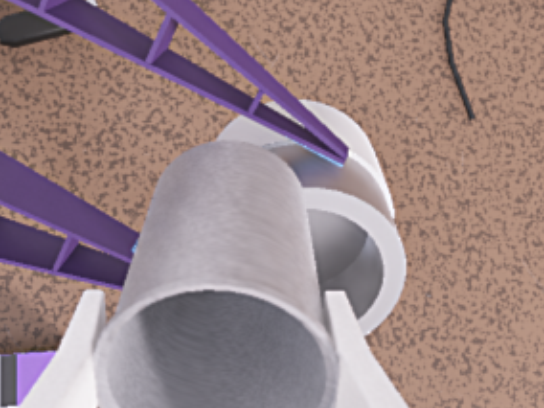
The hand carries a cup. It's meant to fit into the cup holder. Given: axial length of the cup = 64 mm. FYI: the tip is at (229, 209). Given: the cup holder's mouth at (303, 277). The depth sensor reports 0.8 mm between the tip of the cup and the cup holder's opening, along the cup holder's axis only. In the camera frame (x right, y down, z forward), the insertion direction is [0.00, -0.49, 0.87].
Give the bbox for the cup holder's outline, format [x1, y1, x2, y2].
[224, 209, 383, 339]
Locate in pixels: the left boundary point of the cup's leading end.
(153, 213)
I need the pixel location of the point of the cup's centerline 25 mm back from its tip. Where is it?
(224, 264)
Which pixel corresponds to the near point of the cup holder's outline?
(301, 209)
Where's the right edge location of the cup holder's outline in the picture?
(383, 272)
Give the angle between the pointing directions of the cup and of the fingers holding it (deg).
3 degrees
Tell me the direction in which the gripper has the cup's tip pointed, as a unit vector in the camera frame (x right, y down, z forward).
[0.03, -0.49, 0.87]
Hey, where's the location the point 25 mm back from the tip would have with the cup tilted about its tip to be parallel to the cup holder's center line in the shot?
(228, 264)
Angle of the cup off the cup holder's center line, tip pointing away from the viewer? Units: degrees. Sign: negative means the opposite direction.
0
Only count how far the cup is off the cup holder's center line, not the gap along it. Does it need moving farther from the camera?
Yes.
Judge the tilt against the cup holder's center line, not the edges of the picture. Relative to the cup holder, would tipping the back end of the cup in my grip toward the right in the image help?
Yes
